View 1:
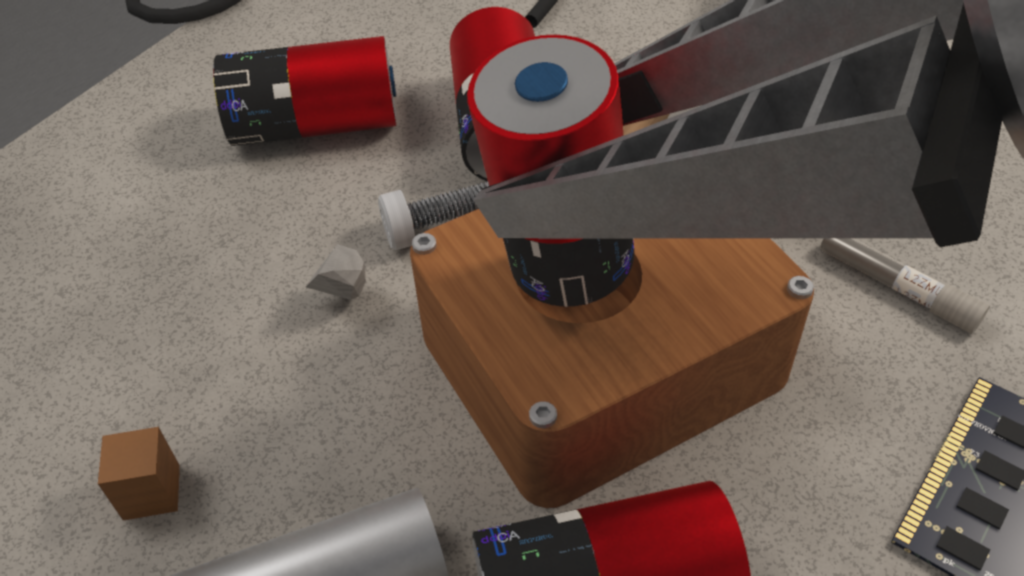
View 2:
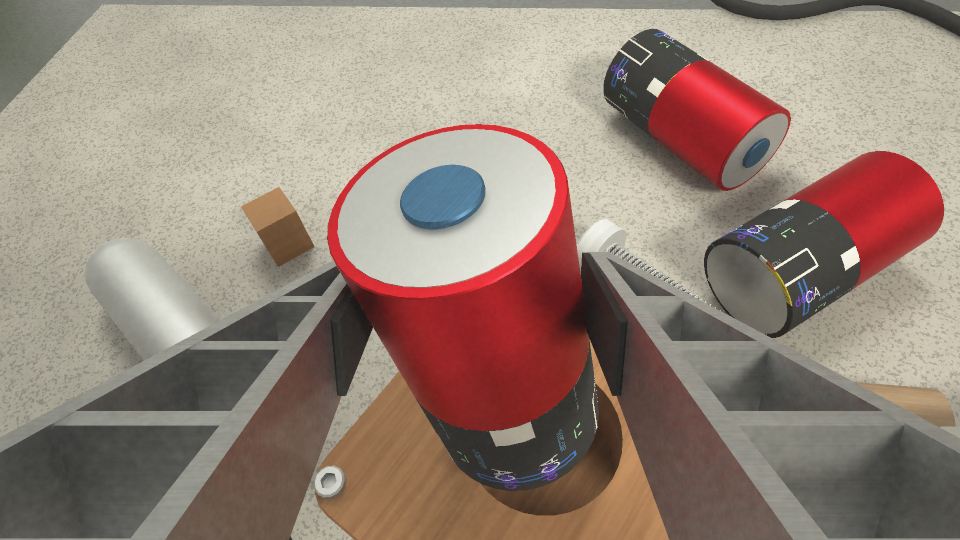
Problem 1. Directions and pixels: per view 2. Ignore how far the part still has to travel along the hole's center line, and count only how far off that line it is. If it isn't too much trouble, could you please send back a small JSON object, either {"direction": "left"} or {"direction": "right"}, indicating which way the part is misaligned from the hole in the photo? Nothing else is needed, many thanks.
{"direction": "left"}

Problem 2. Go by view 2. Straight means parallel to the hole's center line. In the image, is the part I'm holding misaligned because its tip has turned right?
Yes

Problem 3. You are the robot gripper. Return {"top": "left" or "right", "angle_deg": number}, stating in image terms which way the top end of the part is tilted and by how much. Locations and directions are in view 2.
{"top": "left", "angle_deg": 6}

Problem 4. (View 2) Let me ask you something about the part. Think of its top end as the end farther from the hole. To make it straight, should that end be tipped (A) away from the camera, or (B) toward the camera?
B

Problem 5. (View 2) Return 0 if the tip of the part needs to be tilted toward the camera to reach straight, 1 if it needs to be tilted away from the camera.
1

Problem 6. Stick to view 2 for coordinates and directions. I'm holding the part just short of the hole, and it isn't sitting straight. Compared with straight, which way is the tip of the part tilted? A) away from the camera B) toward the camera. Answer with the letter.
B
